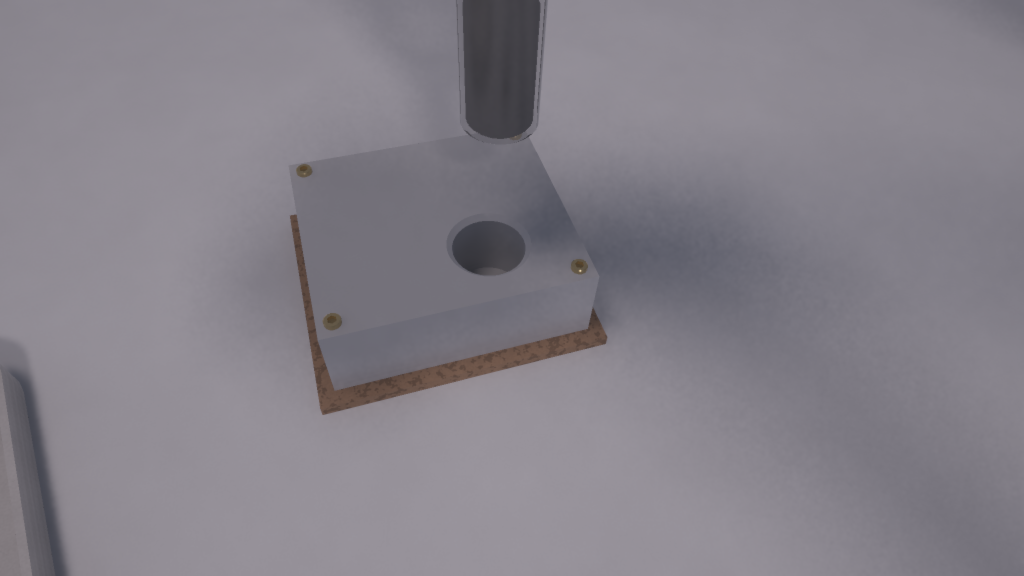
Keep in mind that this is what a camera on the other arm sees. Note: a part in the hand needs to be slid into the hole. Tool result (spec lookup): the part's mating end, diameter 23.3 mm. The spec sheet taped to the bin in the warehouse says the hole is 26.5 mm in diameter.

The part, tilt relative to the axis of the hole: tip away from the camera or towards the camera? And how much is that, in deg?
0°
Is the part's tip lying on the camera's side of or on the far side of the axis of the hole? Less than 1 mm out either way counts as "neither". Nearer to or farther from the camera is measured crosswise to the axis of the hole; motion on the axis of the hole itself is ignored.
neither
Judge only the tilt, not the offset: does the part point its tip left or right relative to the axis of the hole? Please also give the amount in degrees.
0°
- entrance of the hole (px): [488, 243]
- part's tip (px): [499, 121]
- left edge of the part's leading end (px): [463, 120]
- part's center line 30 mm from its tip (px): [501, 27]
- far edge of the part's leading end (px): [499, 99]
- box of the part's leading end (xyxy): [464, 100, 534, 144]
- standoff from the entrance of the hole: 54.3 mm
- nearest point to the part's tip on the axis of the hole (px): [491, 120]
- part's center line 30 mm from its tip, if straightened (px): [501, 27]
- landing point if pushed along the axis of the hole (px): [495, 244]
